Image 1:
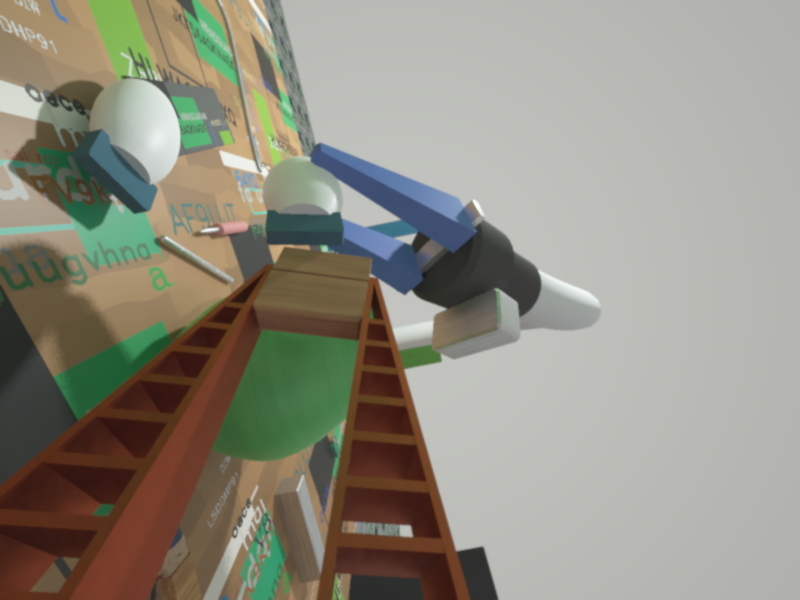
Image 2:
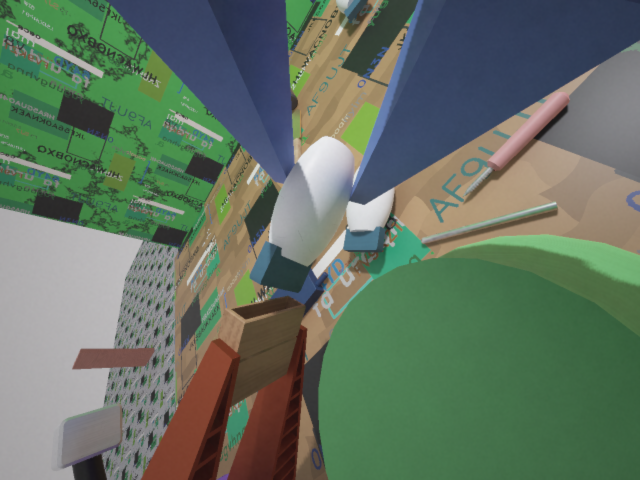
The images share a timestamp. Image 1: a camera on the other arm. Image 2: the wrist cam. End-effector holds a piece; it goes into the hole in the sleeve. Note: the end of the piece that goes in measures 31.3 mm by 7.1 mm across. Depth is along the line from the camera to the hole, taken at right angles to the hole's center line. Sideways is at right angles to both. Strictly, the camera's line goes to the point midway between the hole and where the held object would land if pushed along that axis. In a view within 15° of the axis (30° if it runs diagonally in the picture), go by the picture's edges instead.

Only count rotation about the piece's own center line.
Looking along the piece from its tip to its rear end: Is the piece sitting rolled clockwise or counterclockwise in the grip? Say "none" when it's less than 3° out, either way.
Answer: Counterclockwise
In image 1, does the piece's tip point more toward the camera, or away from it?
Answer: Toward
